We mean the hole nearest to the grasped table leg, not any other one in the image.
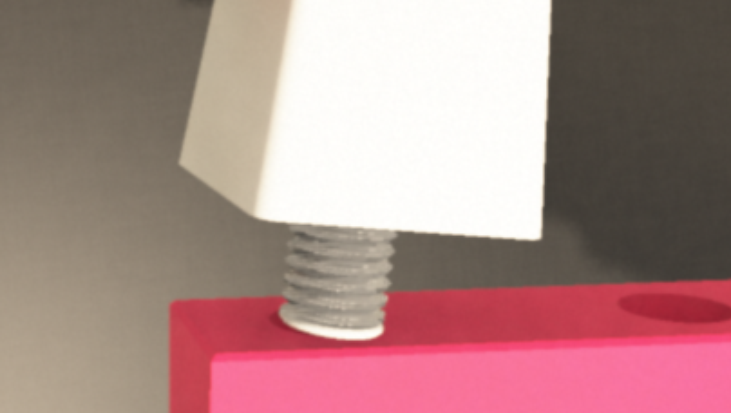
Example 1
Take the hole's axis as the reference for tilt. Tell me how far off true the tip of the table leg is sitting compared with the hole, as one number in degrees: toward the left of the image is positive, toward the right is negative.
6°

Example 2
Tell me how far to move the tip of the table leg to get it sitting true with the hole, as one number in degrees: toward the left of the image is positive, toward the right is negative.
-6°

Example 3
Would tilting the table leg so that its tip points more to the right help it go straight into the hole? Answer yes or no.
yes

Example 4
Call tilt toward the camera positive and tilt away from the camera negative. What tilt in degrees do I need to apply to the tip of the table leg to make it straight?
-2°

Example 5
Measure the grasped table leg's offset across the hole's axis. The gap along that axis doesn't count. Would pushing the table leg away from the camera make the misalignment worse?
No

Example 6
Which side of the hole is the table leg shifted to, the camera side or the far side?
The camera side, 7.2 mm.
